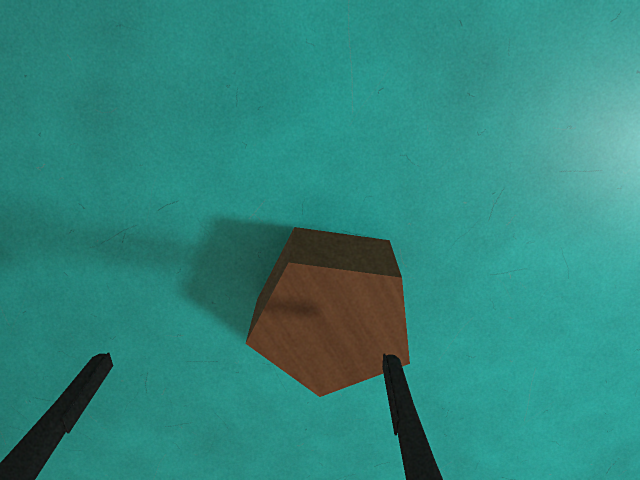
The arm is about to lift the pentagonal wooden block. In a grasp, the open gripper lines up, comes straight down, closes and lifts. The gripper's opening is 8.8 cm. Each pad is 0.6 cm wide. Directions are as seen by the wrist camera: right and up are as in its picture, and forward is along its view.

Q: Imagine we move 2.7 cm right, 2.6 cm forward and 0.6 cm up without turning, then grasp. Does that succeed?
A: Yes.

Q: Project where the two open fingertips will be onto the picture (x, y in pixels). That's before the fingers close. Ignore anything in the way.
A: [216, 324] and [442, 325]

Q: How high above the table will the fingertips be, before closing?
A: 2.7 cm

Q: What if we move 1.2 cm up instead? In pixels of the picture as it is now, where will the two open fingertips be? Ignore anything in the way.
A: [111, 323] and [382, 323]

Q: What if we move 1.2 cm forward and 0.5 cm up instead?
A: [129, 335] and [377, 336]

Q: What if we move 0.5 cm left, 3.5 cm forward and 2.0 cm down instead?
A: [143, 381] and [357, 382]

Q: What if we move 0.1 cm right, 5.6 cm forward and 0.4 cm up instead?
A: [176, 314] and [366, 314]

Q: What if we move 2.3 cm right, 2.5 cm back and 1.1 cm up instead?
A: [149, 346] and [485, 348]

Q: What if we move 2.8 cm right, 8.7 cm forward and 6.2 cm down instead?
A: [246, 425] and [408, 426]
